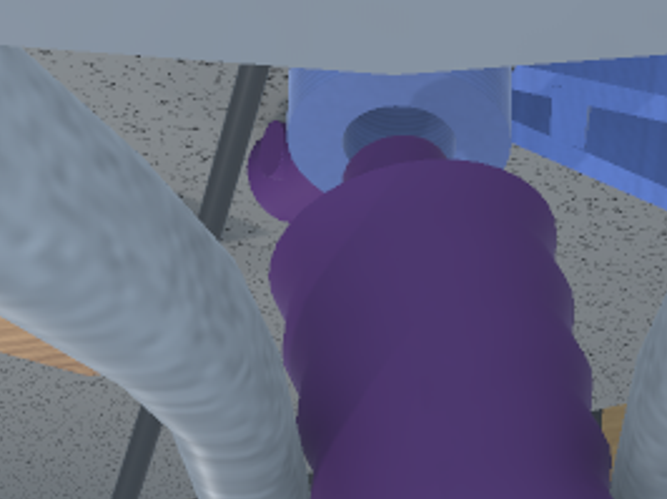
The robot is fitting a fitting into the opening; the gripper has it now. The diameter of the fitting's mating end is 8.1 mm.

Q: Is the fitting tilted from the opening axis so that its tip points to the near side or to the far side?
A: far side
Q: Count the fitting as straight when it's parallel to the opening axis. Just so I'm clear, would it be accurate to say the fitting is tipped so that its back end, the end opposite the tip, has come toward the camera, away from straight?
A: Yes
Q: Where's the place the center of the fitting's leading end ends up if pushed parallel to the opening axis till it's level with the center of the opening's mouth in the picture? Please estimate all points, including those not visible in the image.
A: (395, 116)
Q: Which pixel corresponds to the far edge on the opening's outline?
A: (399, 181)
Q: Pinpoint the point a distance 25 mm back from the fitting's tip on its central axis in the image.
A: (456, 466)
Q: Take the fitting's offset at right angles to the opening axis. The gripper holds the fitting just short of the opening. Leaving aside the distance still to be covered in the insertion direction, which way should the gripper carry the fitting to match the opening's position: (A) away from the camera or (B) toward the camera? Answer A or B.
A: A
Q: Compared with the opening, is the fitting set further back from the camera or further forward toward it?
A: Further forward
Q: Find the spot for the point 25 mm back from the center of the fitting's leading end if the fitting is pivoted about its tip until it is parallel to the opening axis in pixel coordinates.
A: (391, 483)
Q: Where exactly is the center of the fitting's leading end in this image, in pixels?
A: (394, 173)
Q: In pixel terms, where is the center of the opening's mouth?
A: (399, 144)
